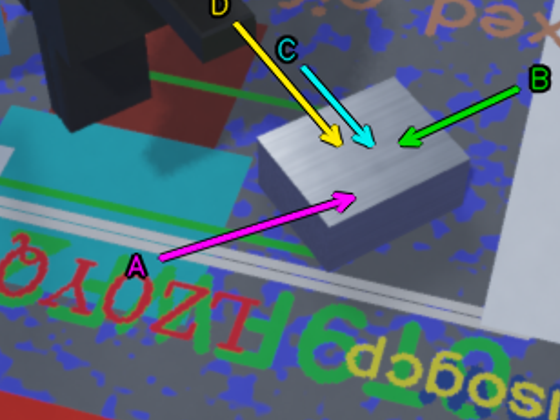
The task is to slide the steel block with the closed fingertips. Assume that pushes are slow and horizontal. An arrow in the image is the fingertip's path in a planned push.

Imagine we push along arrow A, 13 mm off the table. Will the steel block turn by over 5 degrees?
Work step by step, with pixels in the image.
The push goes from (161, 258) to (351, 197).
In the image, it goes mostly right.
The center of mass is at (361, 172). Projected to the push's height, it's at (362, 160).
The push's line passes below the center of mass.
Pushing right, below the center of mass, turns it counterclockwise.
Answer: Yes.
